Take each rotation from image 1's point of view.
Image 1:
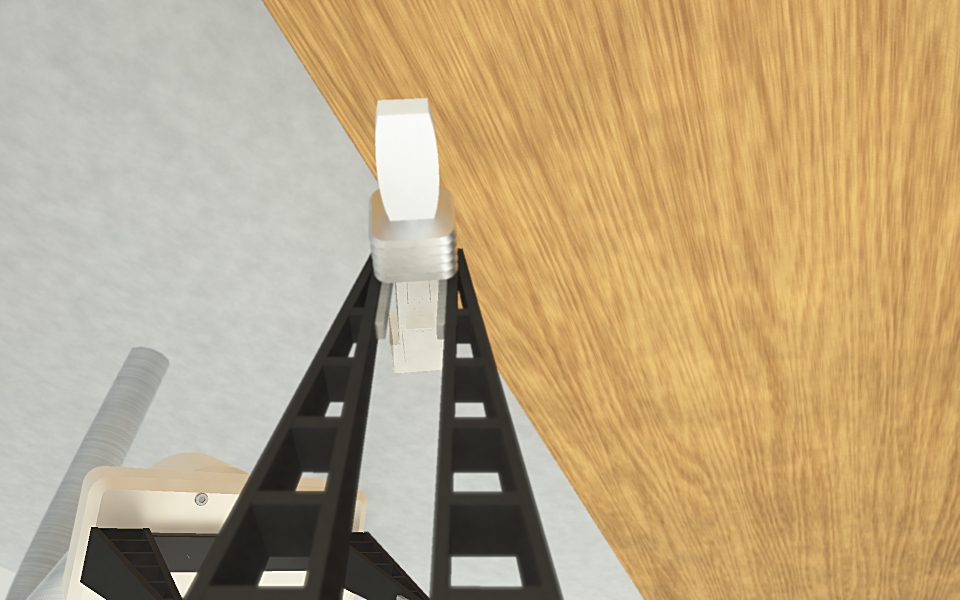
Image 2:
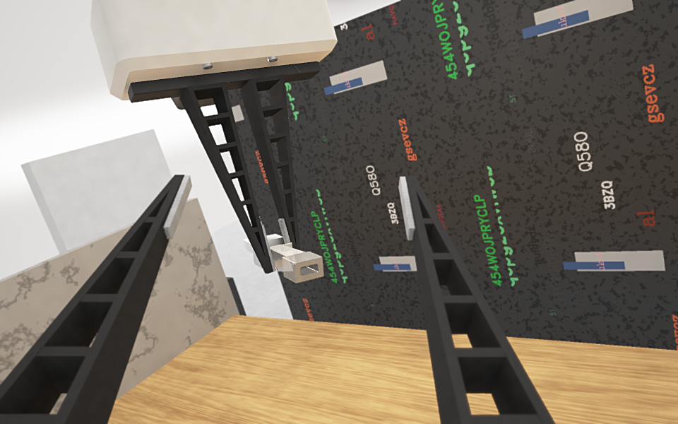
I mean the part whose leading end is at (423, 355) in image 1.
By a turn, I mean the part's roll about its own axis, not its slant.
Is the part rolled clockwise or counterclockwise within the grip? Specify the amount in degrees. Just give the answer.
counterclockwise, 6 deg
